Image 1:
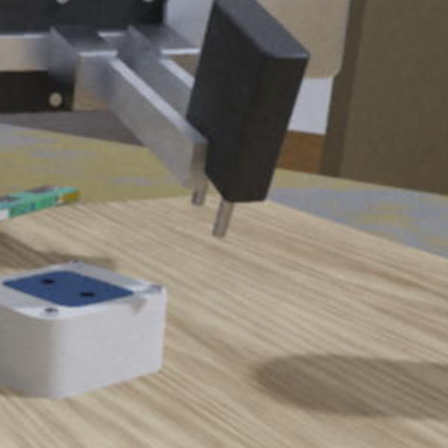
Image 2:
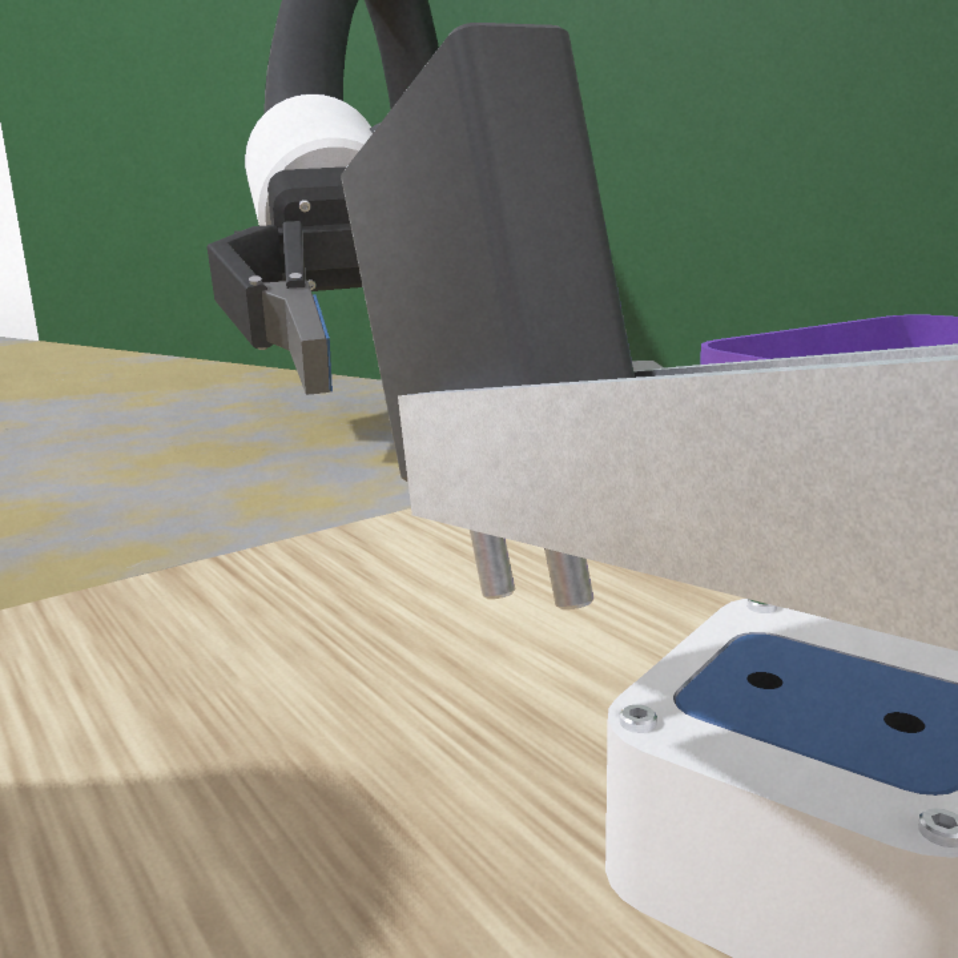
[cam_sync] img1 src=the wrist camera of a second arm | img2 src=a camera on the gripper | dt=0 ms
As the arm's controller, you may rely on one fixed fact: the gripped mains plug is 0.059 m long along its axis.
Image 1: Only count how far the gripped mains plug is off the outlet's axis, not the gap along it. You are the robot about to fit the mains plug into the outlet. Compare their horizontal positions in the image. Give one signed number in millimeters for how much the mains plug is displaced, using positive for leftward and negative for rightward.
-42.6 mm

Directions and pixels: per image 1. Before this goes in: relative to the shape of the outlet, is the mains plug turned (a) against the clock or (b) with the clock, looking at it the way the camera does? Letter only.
b

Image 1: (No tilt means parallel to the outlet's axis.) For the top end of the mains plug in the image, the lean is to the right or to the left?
right

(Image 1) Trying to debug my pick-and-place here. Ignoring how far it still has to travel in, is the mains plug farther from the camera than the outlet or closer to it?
Farther

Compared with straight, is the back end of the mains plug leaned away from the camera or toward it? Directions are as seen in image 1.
Toward the camera
